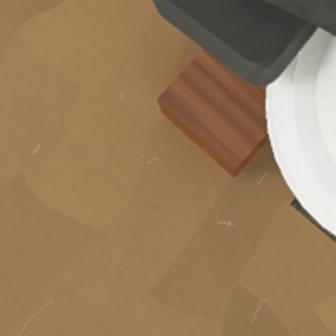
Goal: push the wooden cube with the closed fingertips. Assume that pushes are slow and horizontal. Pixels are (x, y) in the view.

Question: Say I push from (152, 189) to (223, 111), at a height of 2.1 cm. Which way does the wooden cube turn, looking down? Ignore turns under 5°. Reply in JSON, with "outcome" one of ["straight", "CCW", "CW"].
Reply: {"outcome": "straight"}
